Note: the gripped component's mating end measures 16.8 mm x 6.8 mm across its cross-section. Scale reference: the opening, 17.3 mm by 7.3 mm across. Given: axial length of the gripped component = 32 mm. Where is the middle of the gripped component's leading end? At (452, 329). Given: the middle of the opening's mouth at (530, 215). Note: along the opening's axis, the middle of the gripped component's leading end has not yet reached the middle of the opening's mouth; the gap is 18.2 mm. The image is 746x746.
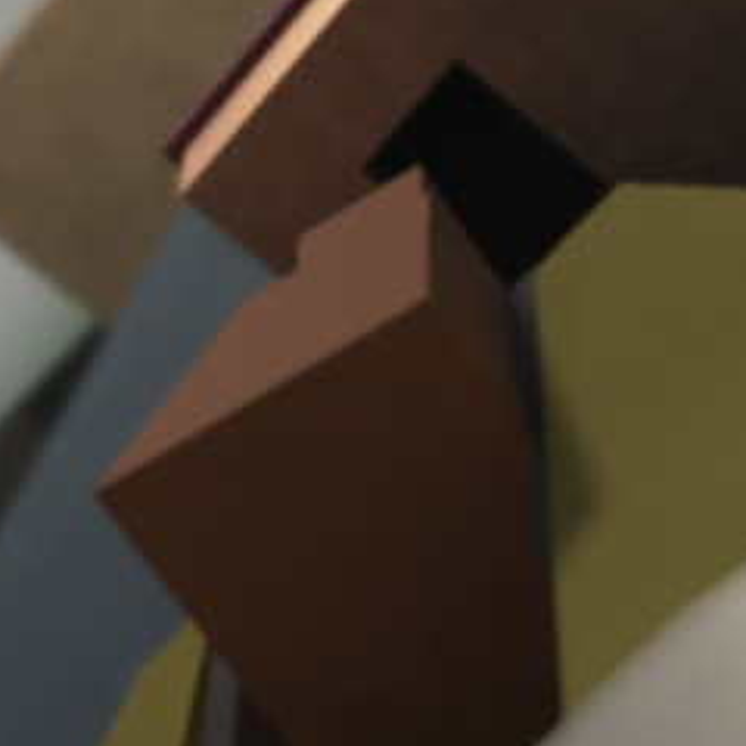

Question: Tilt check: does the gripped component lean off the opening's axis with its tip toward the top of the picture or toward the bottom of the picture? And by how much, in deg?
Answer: Up, 8°

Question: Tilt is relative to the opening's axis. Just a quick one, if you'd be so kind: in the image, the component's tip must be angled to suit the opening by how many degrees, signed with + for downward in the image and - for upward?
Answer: +8°

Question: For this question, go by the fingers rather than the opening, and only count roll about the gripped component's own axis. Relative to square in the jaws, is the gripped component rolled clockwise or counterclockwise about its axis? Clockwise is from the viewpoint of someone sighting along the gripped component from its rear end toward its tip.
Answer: Clockwise

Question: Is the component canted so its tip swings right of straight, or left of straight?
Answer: Right

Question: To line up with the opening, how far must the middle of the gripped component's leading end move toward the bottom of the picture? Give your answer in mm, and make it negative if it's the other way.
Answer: -1

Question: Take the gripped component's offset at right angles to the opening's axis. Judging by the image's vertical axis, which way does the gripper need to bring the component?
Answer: Up

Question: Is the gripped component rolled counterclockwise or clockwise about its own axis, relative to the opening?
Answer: Clockwise
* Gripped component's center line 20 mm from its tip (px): (470, 534)
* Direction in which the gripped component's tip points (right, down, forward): [0.00, -0.37, 0.93]
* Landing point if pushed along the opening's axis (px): (425, 239)
